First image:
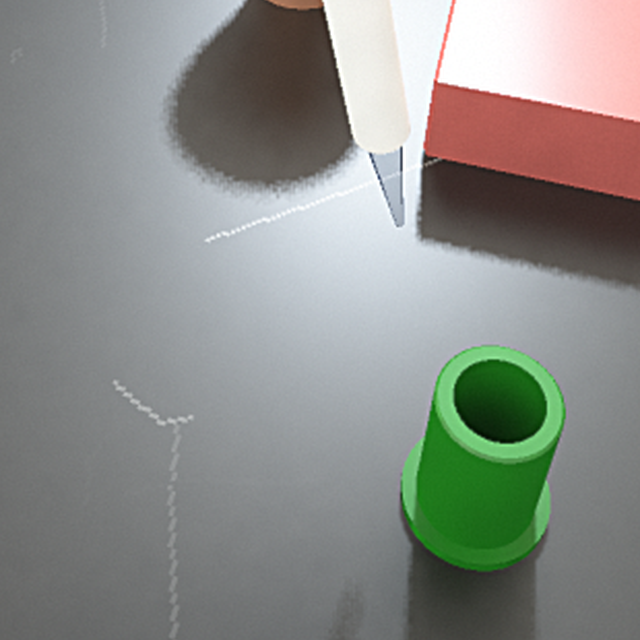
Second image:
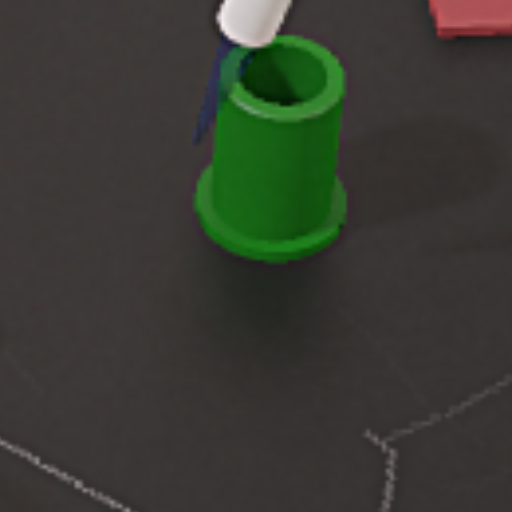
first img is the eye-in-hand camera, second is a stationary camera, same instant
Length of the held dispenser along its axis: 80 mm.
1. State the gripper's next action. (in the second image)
Tilt the held dispenser's rear end 13 deg to the left and 5 deg away from the viewer, pivoting on its tip. Shift the held dispenser 0.0104 m to the right and 0.0224 m away from the viewer. Then push it straight in.
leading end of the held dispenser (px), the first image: x=399, y=224
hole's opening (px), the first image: x=500, y=400
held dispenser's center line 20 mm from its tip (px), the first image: x=384, y=142
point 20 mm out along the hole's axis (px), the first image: x=524, y=307
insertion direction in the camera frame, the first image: [-0.03, 0.76, 0.65]
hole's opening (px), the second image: x=282, y=74
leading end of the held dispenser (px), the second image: x=196, y=142
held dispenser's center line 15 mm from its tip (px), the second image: x=229, y=66
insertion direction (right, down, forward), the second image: [-0.02, 0.78, 0.63]
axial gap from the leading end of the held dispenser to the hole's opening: 0.0078 m
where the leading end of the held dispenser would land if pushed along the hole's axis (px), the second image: x=192, y=186
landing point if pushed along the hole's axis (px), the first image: x=394, y=259
